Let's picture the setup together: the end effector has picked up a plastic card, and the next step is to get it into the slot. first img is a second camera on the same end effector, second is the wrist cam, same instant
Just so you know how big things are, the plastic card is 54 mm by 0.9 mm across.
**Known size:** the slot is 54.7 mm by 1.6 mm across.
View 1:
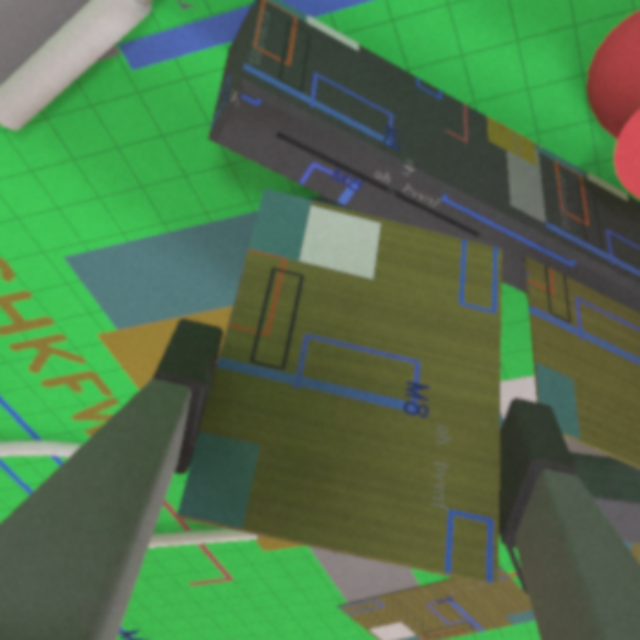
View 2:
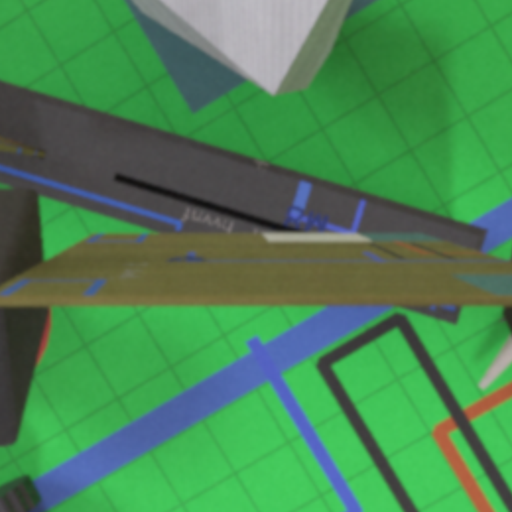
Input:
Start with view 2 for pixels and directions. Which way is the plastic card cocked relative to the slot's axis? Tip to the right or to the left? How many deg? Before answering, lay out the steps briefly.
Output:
Tip at [256, 235]
50 mm back along its center line: [276, 262]
If it were straight, that would be at [249, 252]
The difference has a component of 27.0 px to the right
At about 8.43 px/mm, that's 27.0 / 8.43 = 3.2 mm
Its back end leans asin(3.2 / 50) = 4° that way, so its tip points to the left
Answer: Left, 4°

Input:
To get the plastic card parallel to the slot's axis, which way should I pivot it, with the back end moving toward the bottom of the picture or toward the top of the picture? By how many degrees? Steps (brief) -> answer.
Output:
Tip at [256, 235]
50 mm back along its center line: [276, 262]
If it were straight, that would be at [249, 252]
The difference has a component of 9.7 px toward the bottom of the picture
At about 8.41 px/mm, that's 9.7 / 8.41 = 1.2 mm
Its back end leans asin(1.2 / 50) = 1° that way, so its tip points toward the top of the picture
Answer: Up, 1°

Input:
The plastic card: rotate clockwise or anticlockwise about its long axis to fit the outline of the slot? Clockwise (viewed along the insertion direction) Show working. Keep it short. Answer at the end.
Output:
Across its tip, its midline runs from [102, 235] to [410, 235]
Matched to the slot, that would run from [109, 190] to [403, 280]
So it's rolled about 17° anticlockwise
Answer: Clockwise

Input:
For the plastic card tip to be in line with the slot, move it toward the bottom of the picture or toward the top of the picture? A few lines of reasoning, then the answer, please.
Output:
Tip at [256, 235], slot at [259, 221]
Gap along the axis ≈ 13.6 mm
Pushed straight in, it lands at [257, 232]
Its miss has a component of 11.1 px toward the bottom of the picture
Scale that way ≈ 5.58 px/mm
Offset = 11.1 / 5.58 = 2.0 mm
Answer: Up
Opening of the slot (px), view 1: [383, 187]
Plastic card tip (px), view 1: [384, 220]
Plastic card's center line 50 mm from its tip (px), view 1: [361, 388]
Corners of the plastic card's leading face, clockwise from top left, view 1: [270, 189], [496, 246], [494, 249], [270, 192]
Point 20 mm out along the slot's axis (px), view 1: [380, 246]
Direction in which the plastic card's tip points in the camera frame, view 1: [0.10, -0.76, 0.64]
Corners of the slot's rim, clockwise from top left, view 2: [119, 173], [403, 261], [400, 269], [116, 182]
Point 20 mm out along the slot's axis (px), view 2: [257, 224]
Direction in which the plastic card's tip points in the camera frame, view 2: [0.00, -0.09, 1.00]
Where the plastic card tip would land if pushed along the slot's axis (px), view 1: [386, 180]

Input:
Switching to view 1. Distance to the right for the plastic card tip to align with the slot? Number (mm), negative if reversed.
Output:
-0.6

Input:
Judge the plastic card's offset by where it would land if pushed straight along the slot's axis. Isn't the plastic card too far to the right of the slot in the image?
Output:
Yes

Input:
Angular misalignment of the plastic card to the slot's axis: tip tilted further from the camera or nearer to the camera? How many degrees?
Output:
Further, 2°

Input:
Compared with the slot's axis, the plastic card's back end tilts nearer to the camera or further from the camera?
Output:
Nearer
